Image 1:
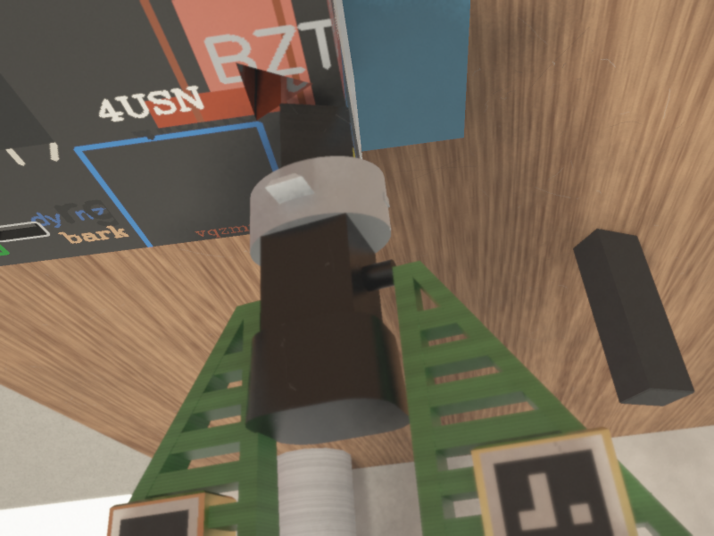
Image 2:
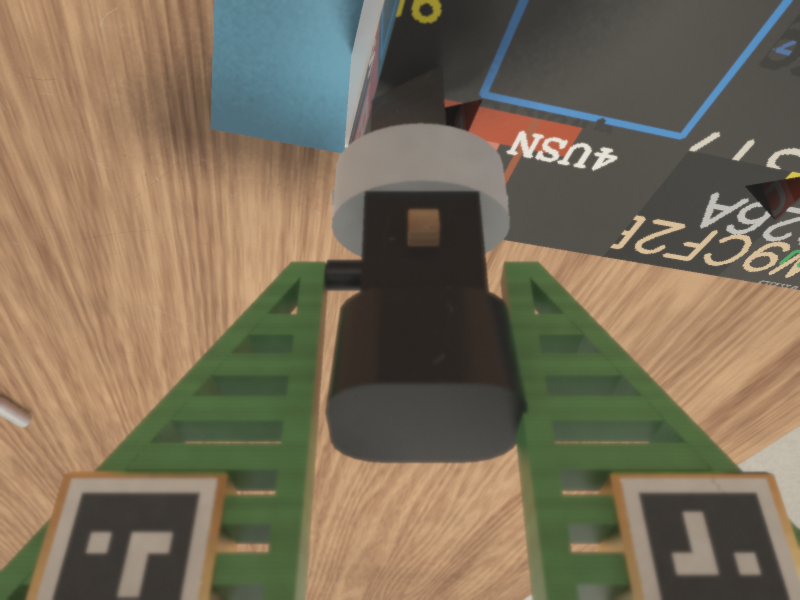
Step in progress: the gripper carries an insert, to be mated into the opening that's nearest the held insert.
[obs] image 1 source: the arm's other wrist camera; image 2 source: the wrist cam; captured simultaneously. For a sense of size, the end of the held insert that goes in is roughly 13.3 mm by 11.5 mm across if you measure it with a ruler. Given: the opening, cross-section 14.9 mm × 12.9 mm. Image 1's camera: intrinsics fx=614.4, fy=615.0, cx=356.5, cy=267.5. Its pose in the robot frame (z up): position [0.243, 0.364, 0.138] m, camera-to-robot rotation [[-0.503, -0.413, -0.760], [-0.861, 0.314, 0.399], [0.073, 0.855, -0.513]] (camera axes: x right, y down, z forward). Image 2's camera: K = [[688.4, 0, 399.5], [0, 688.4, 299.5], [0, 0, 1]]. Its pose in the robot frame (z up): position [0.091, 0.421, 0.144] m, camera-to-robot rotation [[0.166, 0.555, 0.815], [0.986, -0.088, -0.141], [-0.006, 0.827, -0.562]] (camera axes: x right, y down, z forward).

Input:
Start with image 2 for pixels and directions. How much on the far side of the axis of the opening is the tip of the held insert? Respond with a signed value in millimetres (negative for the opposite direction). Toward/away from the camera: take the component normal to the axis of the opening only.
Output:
-8
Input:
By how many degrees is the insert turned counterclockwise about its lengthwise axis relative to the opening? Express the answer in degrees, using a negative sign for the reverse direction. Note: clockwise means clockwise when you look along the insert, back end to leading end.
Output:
14
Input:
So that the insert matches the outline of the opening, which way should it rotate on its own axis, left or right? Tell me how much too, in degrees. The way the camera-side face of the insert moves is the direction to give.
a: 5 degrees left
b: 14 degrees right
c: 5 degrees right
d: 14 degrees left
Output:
b
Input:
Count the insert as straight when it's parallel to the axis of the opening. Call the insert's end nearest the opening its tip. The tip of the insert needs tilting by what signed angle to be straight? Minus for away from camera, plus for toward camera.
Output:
+2°
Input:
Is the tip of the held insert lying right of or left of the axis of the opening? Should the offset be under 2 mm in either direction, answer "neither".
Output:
Left
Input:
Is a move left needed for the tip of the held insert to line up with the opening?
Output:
No
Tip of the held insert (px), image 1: [312, 118]
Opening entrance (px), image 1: [268, 90]
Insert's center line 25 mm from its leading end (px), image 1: [318, 224]
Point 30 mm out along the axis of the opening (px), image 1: [268, 218]
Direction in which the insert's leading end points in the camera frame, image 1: [-0.08, -0.87, 0.48]
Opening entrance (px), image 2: [446, 126]
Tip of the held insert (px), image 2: [417, 97]
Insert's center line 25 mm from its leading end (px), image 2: [420, 205]
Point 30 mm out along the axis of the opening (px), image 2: [452, 258]
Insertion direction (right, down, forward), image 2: [0.01, -0.83, 0.56]
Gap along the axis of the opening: 2 mm
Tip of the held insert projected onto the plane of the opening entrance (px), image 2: [417, 89]
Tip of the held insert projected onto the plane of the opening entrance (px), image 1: [312, 109]
